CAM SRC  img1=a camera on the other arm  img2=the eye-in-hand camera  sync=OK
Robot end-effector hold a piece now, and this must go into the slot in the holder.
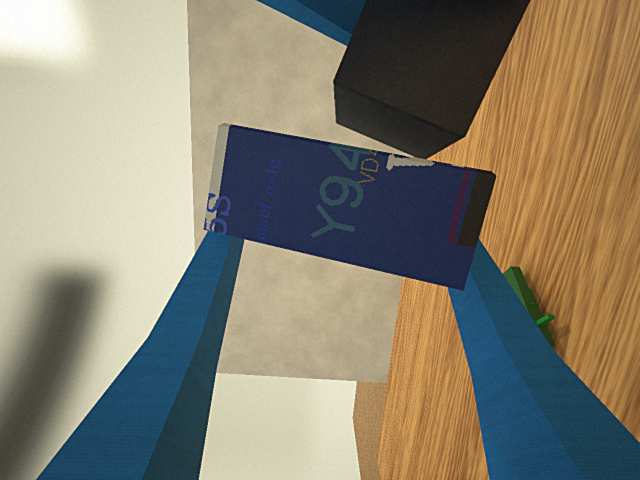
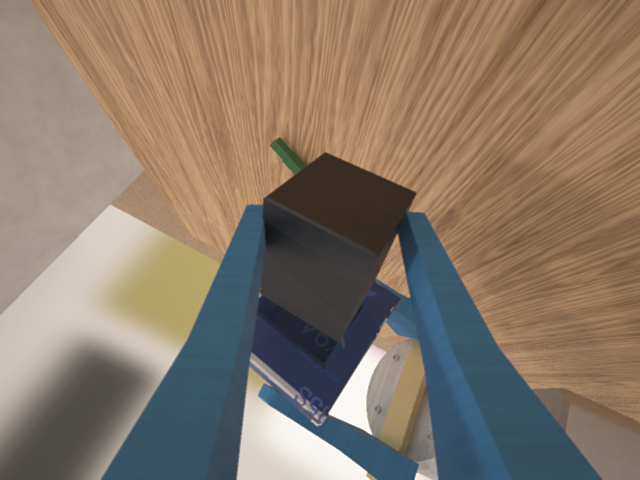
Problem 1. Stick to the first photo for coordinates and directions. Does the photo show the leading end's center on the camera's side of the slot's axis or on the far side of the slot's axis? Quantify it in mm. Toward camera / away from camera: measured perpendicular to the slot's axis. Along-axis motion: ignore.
0.1 mm to the camera's side

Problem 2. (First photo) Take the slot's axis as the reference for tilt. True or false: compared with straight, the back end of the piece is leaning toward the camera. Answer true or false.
false

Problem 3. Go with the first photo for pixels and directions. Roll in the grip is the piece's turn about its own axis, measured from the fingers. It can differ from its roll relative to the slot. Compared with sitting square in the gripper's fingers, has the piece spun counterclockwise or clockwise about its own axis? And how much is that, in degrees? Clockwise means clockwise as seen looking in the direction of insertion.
30 degrees clockwise

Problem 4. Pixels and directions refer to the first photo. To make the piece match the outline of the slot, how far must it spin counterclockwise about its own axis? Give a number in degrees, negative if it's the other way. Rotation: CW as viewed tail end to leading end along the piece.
-5

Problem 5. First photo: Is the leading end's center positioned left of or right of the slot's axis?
right

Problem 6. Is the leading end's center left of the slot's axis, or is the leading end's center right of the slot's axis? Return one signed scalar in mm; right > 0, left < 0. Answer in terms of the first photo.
2.2

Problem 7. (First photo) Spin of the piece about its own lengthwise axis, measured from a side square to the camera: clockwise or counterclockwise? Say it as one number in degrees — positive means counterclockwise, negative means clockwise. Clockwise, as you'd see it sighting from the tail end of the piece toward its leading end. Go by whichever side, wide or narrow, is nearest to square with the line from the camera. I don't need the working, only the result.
2

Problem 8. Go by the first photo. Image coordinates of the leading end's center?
(386, 129)

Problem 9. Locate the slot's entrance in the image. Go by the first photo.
(371, 165)

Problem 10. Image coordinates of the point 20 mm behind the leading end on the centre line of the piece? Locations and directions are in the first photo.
(416, 62)

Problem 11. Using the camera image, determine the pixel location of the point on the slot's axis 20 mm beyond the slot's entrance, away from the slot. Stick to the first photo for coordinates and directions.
(386, 96)

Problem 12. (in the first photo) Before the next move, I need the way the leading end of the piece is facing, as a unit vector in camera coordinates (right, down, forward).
[-0.39, 0.91, 0.12]

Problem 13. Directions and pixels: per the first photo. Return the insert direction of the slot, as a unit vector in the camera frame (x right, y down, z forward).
[-0.20, 0.97, 0.15]

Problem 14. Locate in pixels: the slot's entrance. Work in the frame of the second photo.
(315, 301)

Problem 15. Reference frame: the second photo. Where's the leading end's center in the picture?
(321, 286)

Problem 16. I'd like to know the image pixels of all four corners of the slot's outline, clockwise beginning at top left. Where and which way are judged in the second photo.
(308, 251), (371, 294), (324, 362), (256, 307)

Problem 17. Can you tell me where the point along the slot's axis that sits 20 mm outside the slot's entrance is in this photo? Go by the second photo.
(319, 280)

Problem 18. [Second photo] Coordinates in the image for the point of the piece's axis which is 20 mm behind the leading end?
(330, 253)

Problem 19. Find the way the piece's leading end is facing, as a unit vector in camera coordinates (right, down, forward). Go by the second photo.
[-0.16, 0.69, 0.70]

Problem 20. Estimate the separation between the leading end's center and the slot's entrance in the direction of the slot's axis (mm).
10.8

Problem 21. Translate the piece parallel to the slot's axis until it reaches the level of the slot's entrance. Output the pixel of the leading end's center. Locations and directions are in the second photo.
(318, 297)

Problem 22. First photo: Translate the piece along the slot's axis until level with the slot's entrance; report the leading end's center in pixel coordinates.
(378, 167)
